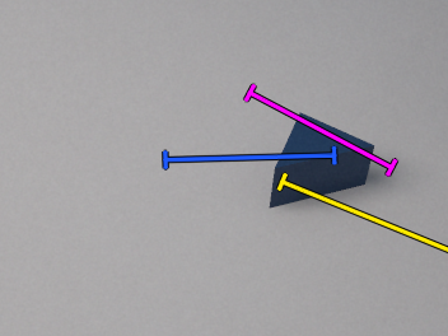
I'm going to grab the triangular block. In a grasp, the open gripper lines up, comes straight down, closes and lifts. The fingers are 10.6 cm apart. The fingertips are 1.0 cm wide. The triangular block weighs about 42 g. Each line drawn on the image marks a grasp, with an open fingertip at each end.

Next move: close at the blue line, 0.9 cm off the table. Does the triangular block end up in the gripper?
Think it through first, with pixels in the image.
Open fingertips: [165, 159] and [334, 155]
Way in: a finger hits the triangular block at [342, 135].
Answer: No.
